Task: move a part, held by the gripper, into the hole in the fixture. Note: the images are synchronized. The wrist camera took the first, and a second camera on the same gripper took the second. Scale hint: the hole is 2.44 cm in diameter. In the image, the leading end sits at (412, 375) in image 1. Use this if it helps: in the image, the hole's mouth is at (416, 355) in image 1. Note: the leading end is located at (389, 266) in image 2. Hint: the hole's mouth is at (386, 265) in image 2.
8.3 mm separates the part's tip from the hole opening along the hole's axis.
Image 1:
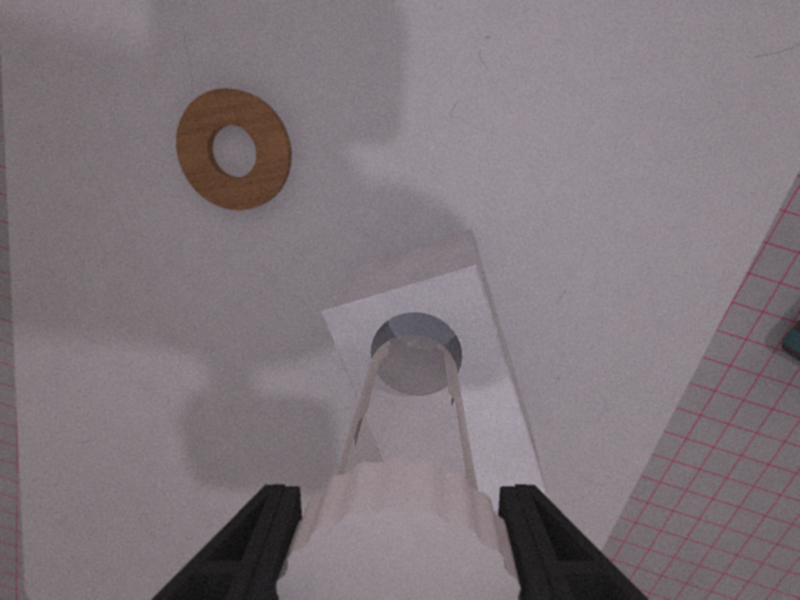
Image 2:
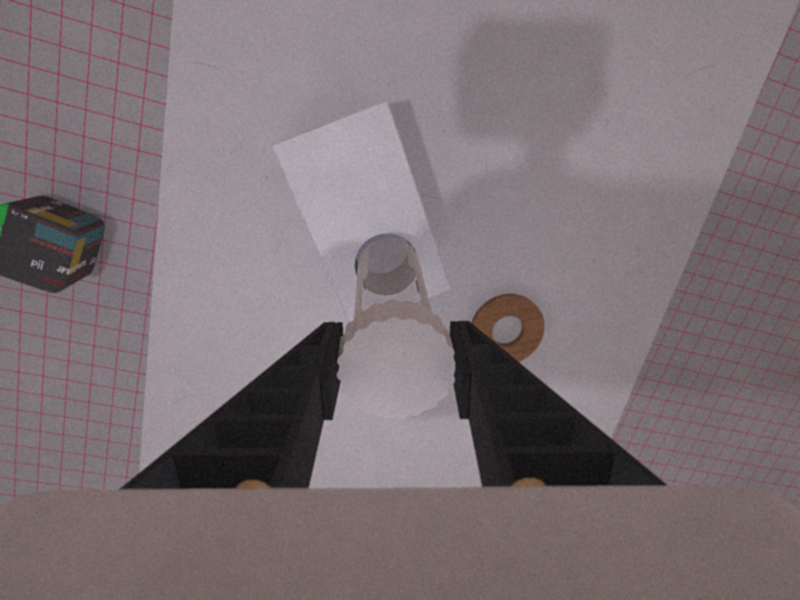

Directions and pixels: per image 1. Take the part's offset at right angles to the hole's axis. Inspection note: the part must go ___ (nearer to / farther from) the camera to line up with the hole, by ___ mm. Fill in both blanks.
Nearer to, 1.7 mm
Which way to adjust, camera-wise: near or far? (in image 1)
Near.
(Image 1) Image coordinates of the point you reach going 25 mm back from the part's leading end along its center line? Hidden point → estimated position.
(409, 425)
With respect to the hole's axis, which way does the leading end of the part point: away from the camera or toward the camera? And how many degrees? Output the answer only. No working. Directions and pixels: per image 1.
5.6° away
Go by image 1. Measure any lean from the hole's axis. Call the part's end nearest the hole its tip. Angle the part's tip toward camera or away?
toward
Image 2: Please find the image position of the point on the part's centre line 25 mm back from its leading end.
(391, 294)
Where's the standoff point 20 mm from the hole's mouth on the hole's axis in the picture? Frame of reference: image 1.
(408, 393)
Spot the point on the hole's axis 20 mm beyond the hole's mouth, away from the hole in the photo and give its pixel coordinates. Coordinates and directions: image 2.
(392, 280)
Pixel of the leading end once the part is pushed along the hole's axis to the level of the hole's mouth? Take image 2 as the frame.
(386, 260)
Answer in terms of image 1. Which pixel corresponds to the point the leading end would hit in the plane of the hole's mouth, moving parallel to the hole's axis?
(415, 361)
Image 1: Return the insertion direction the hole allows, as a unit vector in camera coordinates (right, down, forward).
[0.12, -0.32, 0.94]
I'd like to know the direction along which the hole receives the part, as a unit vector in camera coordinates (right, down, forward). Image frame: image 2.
[-0.12, -0.34, 0.93]
